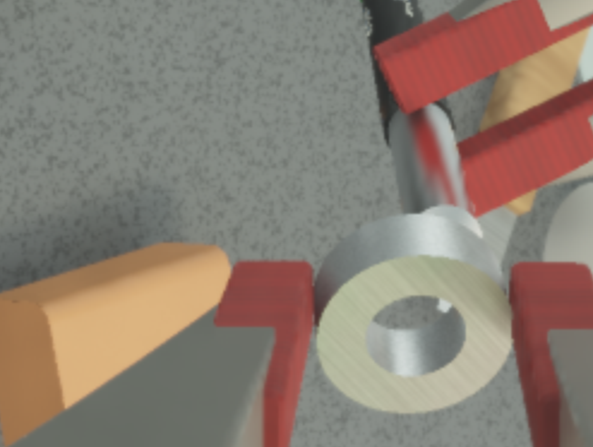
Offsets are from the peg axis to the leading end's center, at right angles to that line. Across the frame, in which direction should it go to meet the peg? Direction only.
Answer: right
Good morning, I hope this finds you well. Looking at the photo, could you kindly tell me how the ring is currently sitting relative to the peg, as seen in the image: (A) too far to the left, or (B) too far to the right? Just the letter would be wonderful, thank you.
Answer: A
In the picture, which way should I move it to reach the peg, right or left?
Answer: right
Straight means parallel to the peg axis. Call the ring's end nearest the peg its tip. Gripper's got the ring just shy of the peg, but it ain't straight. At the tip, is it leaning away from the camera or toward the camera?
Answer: Toward
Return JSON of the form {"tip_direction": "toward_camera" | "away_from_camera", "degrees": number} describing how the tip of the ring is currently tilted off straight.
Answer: {"tip_direction": "toward_camera", "degrees": 10.5}
